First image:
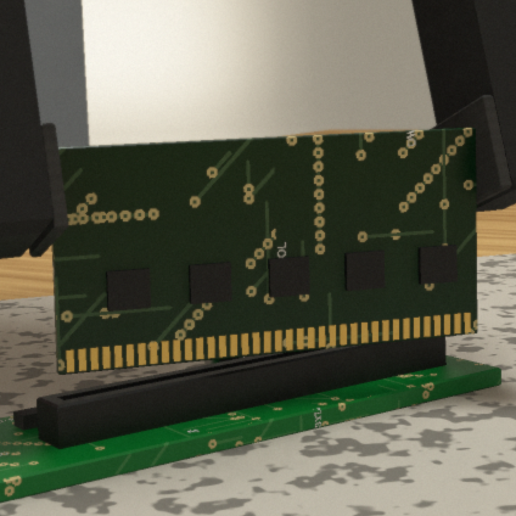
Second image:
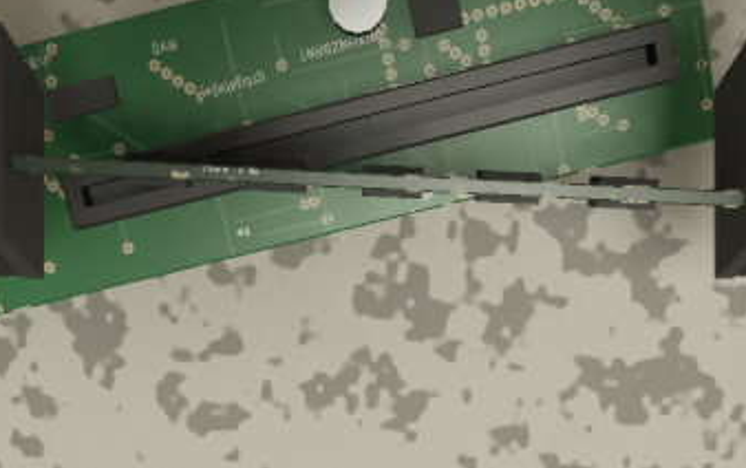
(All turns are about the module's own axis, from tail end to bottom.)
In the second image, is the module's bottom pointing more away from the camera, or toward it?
away

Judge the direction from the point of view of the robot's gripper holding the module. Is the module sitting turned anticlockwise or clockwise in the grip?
clockwise

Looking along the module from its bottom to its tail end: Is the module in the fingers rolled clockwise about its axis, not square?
no
